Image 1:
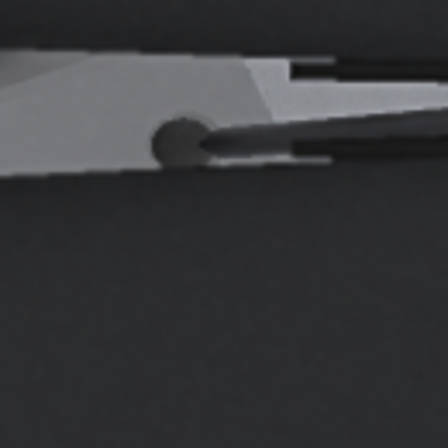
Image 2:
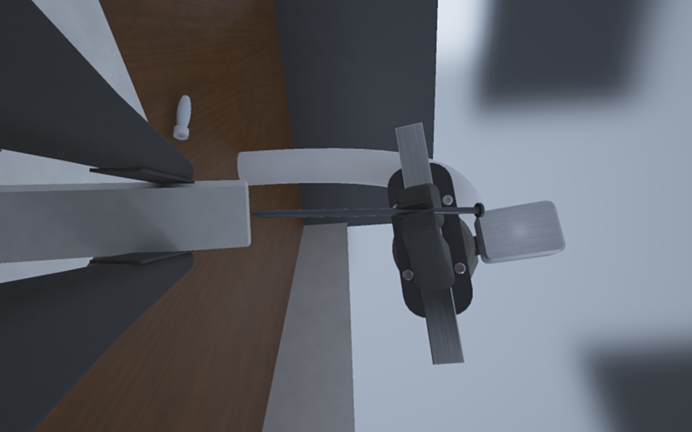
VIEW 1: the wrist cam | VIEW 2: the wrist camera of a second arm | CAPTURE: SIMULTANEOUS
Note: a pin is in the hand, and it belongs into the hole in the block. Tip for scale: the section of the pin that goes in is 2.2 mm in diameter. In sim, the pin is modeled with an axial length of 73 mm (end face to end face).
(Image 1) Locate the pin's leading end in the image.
(200, 145)
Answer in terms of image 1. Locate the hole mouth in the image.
(186, 145)
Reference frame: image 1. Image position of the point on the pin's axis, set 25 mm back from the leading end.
(407, 128)
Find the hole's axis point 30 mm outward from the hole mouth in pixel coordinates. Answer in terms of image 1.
(423, 143)
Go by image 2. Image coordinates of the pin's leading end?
(250, 214)
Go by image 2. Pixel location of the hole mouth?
(249, 215)
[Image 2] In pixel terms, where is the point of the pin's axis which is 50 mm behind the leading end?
(415, 211)
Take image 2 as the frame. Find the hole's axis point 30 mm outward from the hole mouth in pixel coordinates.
(350, 210)
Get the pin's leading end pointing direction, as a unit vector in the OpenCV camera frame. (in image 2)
[-0.97, 0.02, -0.22]
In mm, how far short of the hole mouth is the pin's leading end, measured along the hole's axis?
0 mm
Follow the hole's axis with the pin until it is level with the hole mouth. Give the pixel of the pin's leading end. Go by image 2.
(249, 214)
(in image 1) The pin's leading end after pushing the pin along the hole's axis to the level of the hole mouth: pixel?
(199, 145)
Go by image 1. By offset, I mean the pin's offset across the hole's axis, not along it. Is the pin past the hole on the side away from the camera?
Yes
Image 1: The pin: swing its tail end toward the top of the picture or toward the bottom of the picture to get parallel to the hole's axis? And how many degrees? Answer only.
Down, 2.2°
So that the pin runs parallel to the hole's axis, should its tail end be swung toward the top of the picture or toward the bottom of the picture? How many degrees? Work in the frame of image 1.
Down, 2.2°
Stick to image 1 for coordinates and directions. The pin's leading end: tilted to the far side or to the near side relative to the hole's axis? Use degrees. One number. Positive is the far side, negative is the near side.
-1.9
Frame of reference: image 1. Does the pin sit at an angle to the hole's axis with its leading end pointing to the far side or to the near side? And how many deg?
Near side, 1.9°
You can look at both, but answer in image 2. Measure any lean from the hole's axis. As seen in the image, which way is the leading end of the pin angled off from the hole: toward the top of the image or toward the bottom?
top
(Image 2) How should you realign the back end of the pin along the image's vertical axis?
Tilt it up
